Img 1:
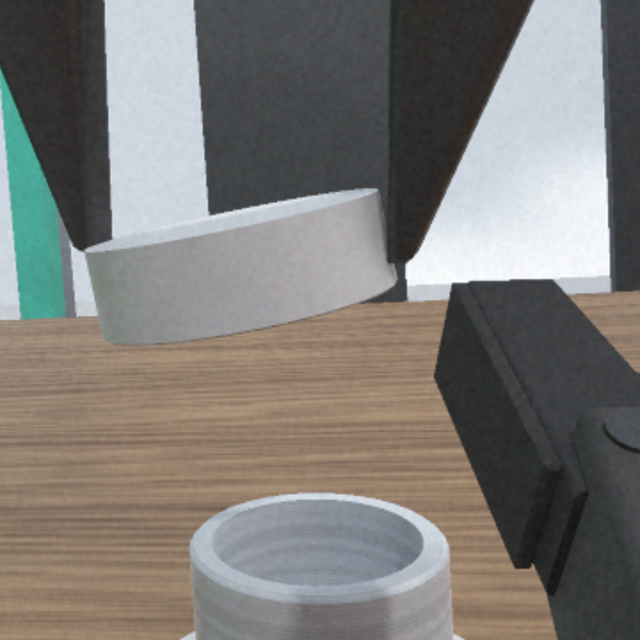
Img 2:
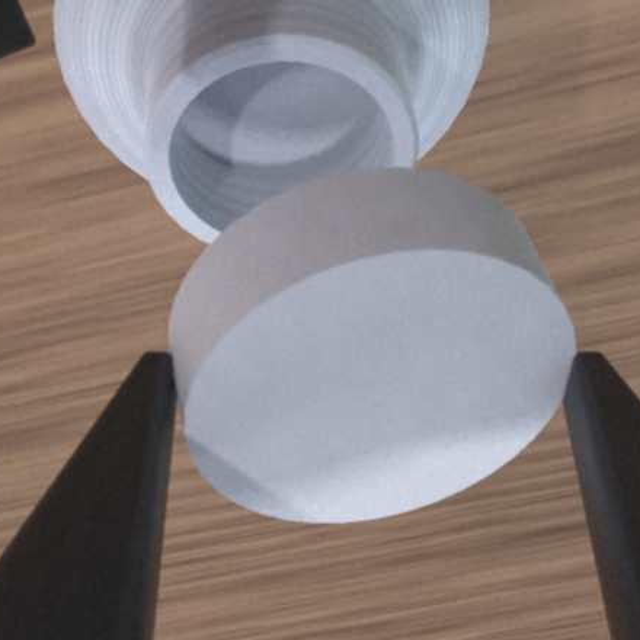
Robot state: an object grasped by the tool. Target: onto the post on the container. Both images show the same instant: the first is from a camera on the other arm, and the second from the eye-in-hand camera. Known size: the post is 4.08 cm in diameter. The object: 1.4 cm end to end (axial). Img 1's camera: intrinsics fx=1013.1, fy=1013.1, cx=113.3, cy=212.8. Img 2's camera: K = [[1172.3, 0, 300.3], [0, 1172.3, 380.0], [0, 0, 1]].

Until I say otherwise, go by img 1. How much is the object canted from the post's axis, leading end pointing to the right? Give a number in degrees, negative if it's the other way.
8
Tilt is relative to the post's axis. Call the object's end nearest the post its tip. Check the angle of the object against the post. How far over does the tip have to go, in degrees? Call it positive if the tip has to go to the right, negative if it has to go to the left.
-8°
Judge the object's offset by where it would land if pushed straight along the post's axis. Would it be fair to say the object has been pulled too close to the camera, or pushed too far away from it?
pulled
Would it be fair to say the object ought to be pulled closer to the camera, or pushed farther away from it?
pushed
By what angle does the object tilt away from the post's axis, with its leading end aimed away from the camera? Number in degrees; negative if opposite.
-2
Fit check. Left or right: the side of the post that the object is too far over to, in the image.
Left
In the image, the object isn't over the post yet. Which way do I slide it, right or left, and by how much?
Right, 8 mm
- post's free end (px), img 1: (315, 538)
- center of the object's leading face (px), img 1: (247, 307)
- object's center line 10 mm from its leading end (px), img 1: (233, 244)
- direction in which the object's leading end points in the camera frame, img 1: [0.21, 0.98, 0.03]
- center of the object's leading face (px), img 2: (354, 318)
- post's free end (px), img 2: (282, 159)
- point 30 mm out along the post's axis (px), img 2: (292, 301)
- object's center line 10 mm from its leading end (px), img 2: (374, 377)
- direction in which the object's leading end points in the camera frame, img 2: [-0.20, -0.73, 0.66]
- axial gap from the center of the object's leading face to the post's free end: 39 mm
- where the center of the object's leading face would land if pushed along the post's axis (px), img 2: (331, 129)
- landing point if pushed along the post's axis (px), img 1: (263, 547)
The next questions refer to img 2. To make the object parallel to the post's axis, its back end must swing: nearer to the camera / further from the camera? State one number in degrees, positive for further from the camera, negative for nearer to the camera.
-1
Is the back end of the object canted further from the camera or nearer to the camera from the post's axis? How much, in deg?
further, 1 degree
